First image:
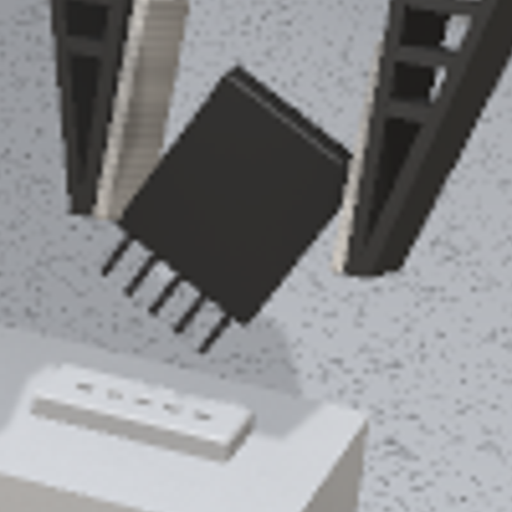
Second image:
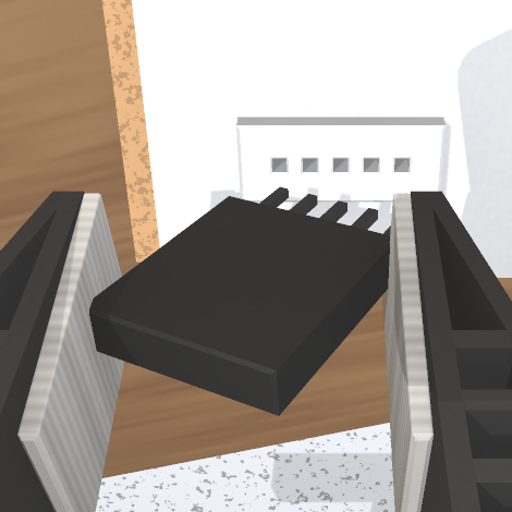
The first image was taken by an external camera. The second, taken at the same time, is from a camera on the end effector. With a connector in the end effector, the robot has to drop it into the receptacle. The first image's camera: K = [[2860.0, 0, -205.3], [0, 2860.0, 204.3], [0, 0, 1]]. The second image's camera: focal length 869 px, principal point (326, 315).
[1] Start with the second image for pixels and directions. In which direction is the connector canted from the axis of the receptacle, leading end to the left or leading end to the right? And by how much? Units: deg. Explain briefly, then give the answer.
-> Leading end at (342, 206)
20 mm back along its center line: (237, 304)
If it were straight, that would be at (346, 306)
The difference has a component of 111.0 px to the left
At about 11.74 px/mm, that's 111.0 / 11.74 = 9.5 mm
Its back end leans asin(9.5 / 20) = 28° that way, so its leading end points to the right
=> 28 deg right
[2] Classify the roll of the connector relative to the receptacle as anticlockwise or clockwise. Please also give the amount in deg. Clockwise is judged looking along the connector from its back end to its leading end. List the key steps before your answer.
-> Across its leading end, its midline runs from (280, 191) to (409, 222)
Matched to the receptacle, that would run from (280, 191) to (409, 222)
So it's rolled about 0°
=> 0 deg
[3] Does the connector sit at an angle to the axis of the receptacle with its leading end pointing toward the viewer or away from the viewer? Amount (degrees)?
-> 2 deg toward
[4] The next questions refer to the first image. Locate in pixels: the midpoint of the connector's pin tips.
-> (152, 312)
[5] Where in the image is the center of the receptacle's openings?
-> (143, 400)
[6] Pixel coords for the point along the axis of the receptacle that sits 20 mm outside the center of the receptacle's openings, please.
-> (160, 239)
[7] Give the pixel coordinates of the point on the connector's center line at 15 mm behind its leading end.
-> (226, 215)
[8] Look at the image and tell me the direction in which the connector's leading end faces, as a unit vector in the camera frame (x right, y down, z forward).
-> [-0.49, 0.73, 0.47]
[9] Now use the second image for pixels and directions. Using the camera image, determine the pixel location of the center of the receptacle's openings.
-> (340, 165)
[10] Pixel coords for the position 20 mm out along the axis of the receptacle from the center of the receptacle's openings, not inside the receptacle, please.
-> (343, 246)
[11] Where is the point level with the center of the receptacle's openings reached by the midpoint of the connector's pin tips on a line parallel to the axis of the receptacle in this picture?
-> (341, 165)
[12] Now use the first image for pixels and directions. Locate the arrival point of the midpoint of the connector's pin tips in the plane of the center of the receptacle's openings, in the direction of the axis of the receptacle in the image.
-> (143, 400)
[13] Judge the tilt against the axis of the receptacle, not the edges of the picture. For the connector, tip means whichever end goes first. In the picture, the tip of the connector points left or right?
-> left
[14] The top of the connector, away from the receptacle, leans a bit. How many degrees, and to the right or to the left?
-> 28° to the right
